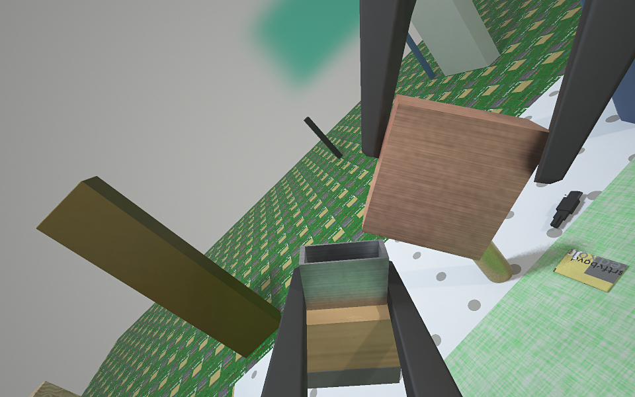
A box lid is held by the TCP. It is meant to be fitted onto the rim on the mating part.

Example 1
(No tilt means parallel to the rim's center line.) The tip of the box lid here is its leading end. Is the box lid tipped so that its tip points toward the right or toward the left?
Its tip points toward the left.

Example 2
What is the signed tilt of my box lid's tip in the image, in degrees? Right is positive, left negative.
-13.6°

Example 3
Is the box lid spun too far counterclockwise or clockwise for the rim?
Clockwise

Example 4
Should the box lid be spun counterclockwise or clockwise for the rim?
Counterclockwise

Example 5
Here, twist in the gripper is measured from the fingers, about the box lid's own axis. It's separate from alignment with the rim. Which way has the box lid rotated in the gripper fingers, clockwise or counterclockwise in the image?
Counterclockwise

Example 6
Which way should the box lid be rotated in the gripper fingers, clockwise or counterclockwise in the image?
Clockwise

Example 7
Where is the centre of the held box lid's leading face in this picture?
(416, 232)

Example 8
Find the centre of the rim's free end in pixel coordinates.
(342, 251)

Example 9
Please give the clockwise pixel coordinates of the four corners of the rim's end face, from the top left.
(300, 245), (382, 239), (389, 257), (298, 264)

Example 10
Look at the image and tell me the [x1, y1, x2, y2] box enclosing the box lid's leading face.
[361, 208, 478, 261]

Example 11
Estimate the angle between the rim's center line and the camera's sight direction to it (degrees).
48.1

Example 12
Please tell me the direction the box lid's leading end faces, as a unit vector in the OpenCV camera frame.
[-0.14, 0.85, 0.51]

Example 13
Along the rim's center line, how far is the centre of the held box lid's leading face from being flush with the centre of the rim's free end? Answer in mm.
5 mm

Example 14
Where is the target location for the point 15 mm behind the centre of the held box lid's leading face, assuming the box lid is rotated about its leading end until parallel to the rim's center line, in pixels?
(422, 172)

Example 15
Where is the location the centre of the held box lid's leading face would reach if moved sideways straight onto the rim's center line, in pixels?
(341, 235)

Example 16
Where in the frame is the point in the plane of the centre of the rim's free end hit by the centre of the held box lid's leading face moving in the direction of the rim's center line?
(414, 248)
